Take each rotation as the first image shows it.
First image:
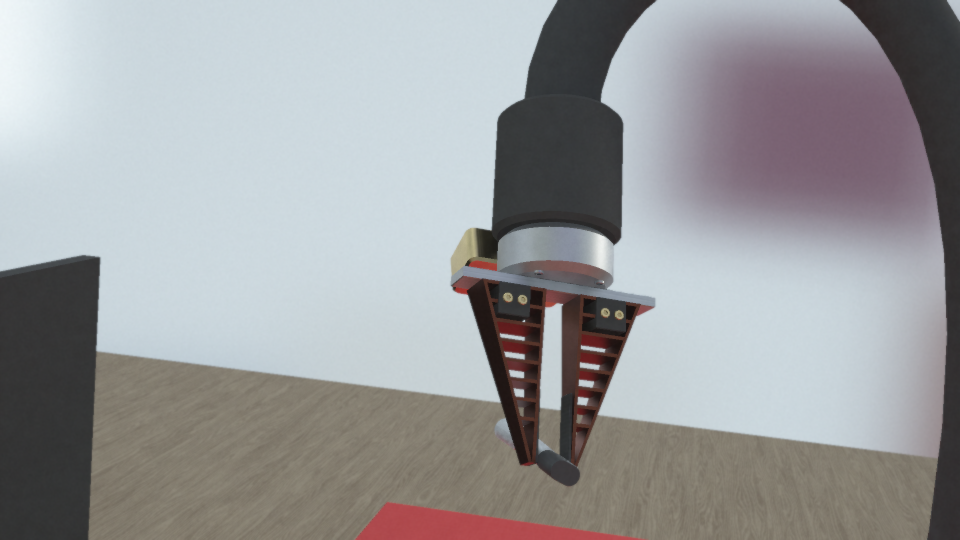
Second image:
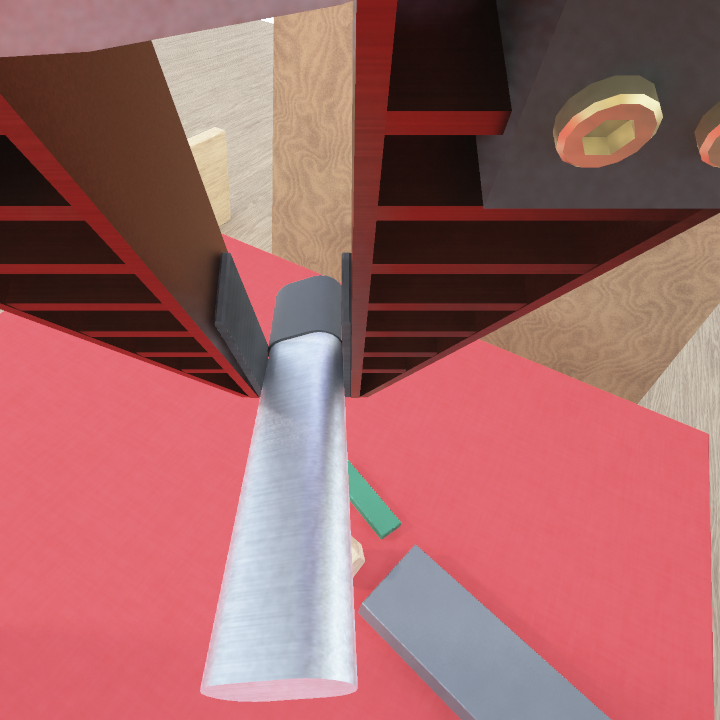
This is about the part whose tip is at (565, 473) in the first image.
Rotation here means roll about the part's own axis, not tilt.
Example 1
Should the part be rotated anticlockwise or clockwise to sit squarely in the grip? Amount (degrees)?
20.3° anticlockwise
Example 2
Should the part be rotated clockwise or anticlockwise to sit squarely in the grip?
Anticlockwise
